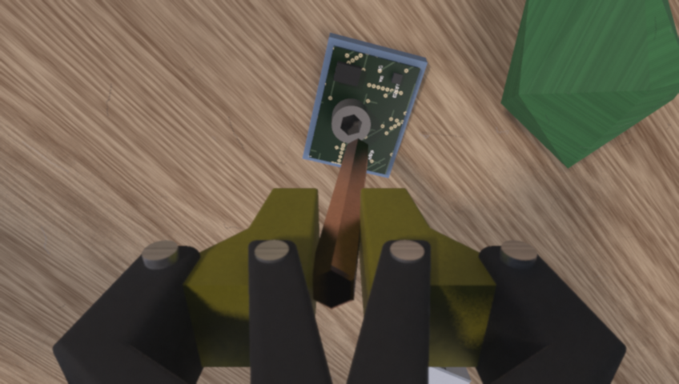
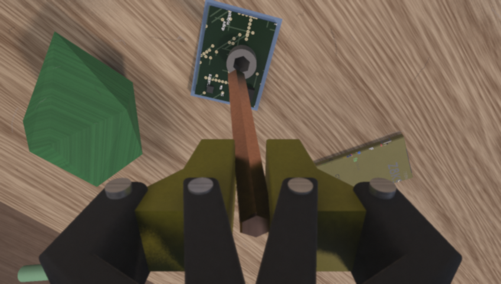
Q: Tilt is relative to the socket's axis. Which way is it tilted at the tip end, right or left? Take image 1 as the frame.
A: right
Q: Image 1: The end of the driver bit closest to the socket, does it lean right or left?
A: It leans right.
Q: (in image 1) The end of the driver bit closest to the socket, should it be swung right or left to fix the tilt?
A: It should be swung left.
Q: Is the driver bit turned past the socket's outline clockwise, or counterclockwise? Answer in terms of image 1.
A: counterclockwise
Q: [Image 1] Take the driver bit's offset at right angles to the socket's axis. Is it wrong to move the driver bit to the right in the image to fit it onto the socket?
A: Yes
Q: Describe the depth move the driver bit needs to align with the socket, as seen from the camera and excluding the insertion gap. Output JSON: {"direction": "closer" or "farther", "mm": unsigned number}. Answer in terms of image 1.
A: {"direction": "closer", "mm": 0.7}
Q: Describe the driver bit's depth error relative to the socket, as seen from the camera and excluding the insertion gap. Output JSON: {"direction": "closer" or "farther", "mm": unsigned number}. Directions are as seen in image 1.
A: {"direction": "farther", "mm": 0.7}
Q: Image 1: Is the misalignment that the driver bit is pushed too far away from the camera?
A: Yes
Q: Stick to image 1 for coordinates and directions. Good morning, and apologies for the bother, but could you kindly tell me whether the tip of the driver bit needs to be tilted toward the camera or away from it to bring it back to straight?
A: Toward
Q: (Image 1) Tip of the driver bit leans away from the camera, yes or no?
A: Yes
